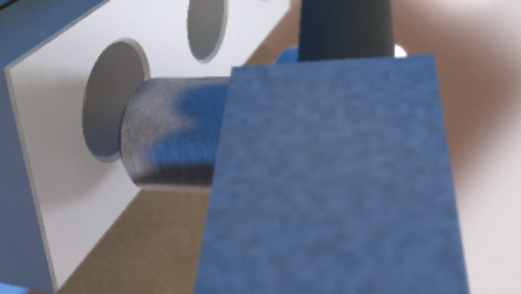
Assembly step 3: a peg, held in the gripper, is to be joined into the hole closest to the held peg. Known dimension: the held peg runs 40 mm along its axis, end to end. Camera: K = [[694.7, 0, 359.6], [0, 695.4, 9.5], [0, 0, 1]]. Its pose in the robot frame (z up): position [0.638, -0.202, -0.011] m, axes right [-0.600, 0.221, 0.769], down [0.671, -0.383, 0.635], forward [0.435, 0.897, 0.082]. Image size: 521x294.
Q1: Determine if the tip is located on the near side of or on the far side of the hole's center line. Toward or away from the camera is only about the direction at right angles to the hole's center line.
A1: Far side
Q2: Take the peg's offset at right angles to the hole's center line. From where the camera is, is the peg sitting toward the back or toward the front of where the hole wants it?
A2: back
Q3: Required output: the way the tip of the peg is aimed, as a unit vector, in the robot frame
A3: [0.73, 0.03, -0.69]
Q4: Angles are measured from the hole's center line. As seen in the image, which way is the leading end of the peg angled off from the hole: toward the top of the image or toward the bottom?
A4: bottom
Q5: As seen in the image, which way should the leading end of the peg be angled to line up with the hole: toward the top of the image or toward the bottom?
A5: top
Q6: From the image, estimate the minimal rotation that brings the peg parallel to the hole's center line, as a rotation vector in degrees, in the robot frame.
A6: [-2, 9, -1]
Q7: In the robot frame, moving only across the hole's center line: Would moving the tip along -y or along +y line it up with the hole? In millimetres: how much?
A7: 0.6 mm -y
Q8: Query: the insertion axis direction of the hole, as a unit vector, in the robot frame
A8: [0.62, 0.00, -0.79]
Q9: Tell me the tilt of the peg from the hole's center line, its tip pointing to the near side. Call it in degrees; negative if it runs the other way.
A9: -7
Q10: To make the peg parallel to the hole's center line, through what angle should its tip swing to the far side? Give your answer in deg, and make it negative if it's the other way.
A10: -7
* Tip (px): (145, 133)
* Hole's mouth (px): (119, 99)
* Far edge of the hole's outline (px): (146, 104)
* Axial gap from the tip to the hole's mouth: 3.2 mm
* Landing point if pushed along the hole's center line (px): (126, 130)
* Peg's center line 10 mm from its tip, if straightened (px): (205, 141)
